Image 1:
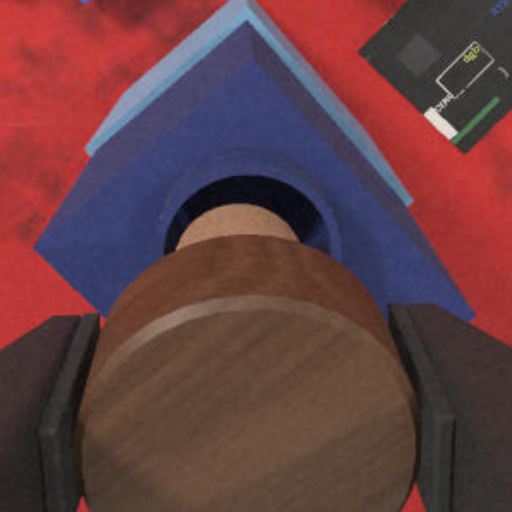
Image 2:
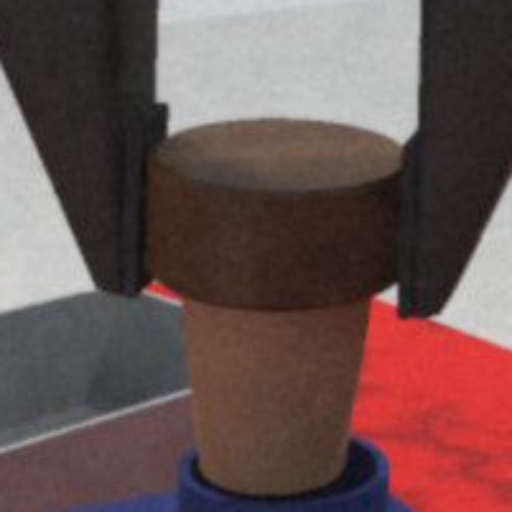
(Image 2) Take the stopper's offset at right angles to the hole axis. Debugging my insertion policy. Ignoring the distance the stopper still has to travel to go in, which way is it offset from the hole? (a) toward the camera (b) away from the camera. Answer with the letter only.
a

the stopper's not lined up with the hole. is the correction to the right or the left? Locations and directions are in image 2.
to the right

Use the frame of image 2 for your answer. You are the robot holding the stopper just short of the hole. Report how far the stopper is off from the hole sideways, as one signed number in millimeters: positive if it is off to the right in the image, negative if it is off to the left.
-1.8 mm

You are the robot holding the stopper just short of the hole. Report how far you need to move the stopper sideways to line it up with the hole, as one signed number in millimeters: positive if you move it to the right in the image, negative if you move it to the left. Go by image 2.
+1.8 mm

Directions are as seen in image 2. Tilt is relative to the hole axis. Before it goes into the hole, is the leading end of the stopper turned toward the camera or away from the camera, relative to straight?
away

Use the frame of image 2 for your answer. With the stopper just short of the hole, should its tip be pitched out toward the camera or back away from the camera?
Out toward the camera
